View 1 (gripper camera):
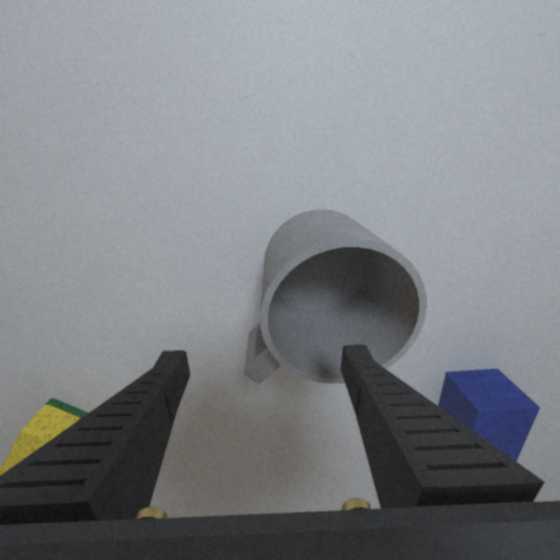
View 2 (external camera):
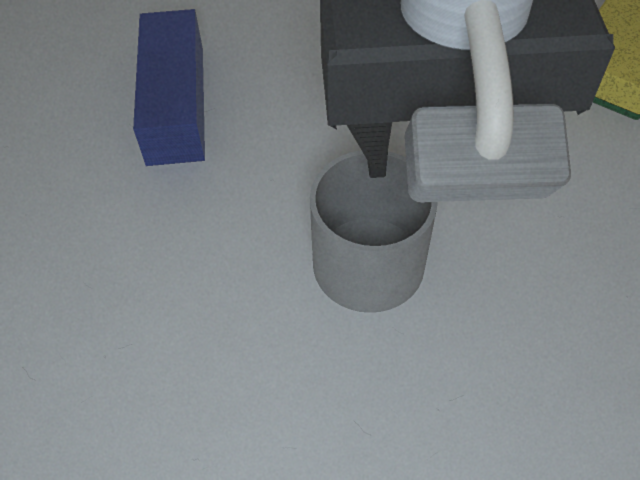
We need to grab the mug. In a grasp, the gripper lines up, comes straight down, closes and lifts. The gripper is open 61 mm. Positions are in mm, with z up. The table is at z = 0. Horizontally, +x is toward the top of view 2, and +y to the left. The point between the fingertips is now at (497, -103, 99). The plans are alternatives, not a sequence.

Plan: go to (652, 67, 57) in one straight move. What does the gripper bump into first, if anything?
Nothing

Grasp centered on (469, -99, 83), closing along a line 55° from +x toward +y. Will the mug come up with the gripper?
No

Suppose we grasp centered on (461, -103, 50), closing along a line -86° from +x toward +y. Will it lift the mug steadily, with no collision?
No

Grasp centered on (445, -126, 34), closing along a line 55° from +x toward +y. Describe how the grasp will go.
A finger hits the mug on the way in.

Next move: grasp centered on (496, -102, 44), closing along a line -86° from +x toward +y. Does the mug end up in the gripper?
Yes

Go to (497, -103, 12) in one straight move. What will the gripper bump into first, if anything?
The mug

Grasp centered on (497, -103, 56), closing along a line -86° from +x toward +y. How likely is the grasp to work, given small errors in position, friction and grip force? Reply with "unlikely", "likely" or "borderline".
likely

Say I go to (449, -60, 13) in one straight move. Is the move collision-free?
No.

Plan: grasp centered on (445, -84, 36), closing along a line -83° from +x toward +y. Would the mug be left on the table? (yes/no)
yes

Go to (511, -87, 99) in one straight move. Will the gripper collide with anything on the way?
No
